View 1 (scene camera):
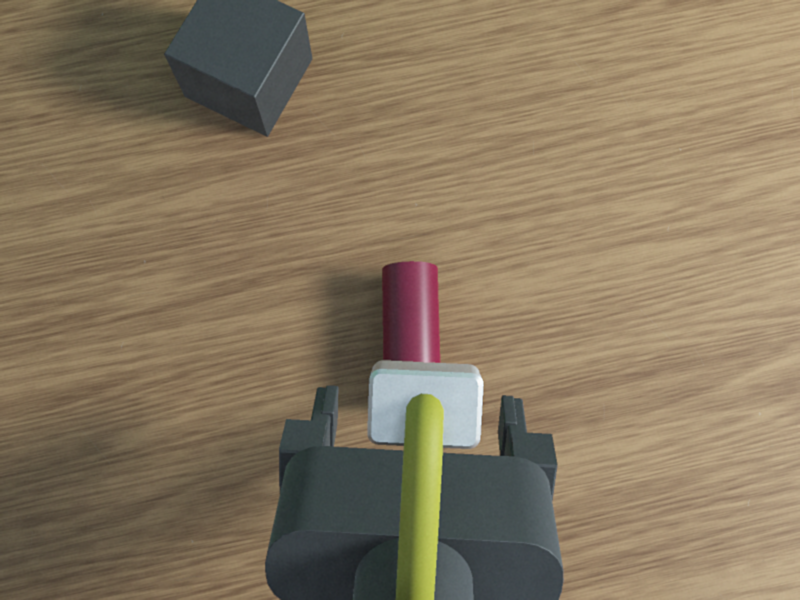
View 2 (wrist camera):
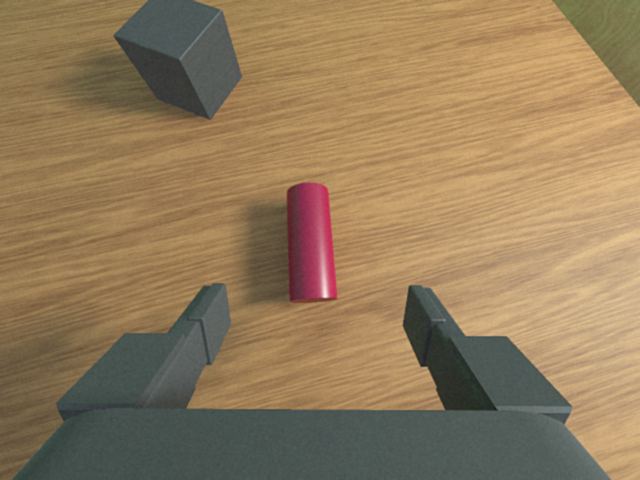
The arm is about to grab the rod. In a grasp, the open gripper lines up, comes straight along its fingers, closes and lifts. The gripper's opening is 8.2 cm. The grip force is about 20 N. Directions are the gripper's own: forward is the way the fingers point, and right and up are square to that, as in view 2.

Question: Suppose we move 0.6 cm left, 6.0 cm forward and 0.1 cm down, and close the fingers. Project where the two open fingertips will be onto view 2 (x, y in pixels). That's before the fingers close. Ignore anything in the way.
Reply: (248, 252) and (369, 254)

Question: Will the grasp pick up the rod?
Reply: Yes.
